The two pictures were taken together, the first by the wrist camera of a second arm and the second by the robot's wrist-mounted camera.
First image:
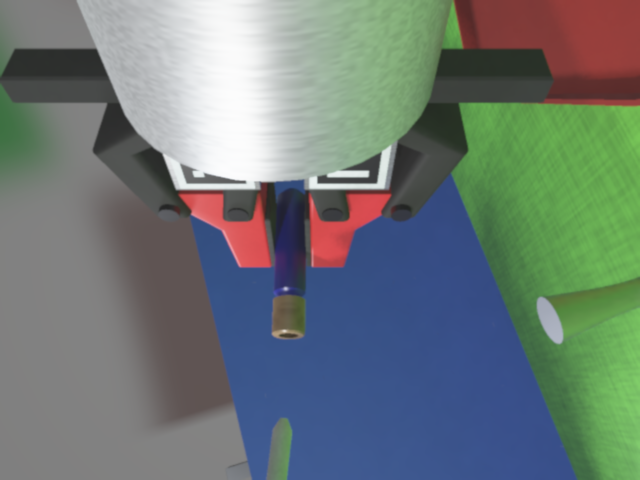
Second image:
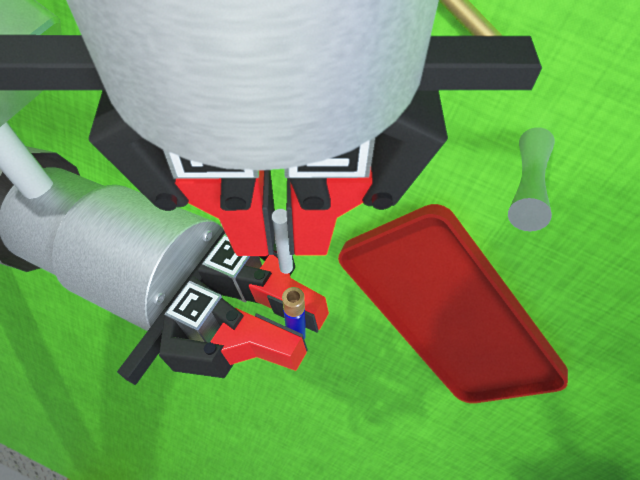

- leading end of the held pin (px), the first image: (284, 418)
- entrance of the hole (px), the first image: (288, 335)
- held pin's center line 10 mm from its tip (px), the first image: (278, 466)
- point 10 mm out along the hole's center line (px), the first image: (287, 378)
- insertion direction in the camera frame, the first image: [0.00, -0.91, 0.41]
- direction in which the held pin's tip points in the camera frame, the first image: [0.10, -0.93, 0.36]
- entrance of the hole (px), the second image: (293, 296)
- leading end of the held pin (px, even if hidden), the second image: (286, 270)
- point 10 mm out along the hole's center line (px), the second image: (292, 283)
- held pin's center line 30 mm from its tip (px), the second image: (281, 229)
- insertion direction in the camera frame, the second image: [-0.01, 0.52, 0.85]
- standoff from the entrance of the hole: 19 mm
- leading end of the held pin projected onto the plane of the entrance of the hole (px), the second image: (288, 295)
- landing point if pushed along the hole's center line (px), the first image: (286, 333)

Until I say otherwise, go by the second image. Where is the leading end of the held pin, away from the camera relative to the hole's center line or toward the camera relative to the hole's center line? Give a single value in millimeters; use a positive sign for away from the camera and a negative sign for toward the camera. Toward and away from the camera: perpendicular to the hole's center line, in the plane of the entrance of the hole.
+1

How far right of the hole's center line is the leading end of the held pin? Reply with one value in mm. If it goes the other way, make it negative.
-2

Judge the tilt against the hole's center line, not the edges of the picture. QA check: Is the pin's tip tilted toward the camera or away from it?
The tip is tilted 7° away from the camera.
